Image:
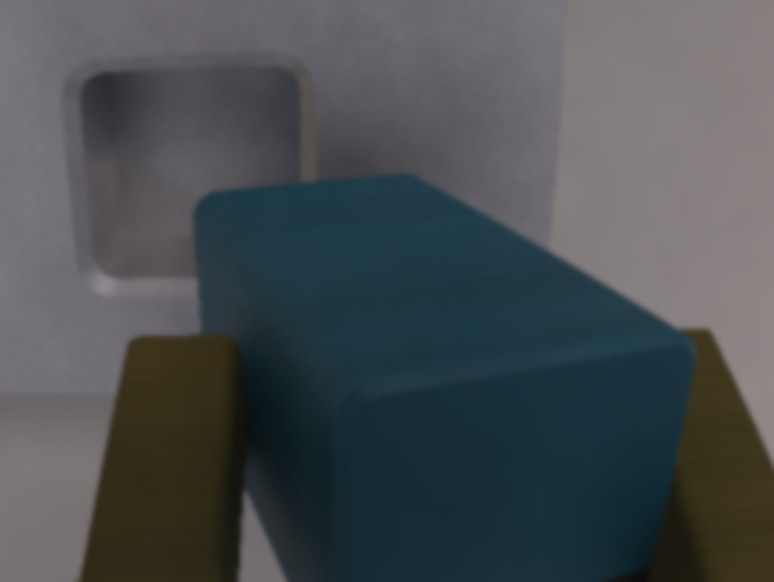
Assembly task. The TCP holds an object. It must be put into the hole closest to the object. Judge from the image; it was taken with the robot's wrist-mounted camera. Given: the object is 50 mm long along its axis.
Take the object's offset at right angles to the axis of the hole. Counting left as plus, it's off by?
-18.3 mm
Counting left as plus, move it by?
18.3 mm
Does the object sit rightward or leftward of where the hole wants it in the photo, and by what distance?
Rightward, 18.3 mm
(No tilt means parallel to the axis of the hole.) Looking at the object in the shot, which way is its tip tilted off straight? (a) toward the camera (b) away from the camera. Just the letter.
b
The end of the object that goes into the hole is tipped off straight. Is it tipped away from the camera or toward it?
away
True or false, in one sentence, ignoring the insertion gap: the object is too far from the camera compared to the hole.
True, it is too far from the camera.
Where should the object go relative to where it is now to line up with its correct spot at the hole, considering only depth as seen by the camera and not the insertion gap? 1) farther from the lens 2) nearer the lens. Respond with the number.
2
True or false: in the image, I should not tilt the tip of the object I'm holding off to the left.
True
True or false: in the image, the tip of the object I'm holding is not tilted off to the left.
False
